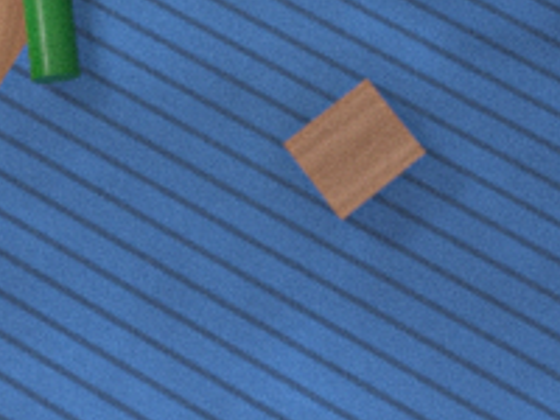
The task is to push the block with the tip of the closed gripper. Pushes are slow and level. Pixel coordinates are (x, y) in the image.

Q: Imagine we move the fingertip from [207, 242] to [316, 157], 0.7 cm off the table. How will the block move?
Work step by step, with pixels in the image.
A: In the image, it goes mostly right.
The center of mass is at [354, 149].
The push's line passes above the center of mass.
Pushing right, above the center of mass, turns it clockwise.
Answer: It slides, and turns clockwise by about 25° (seen from above).
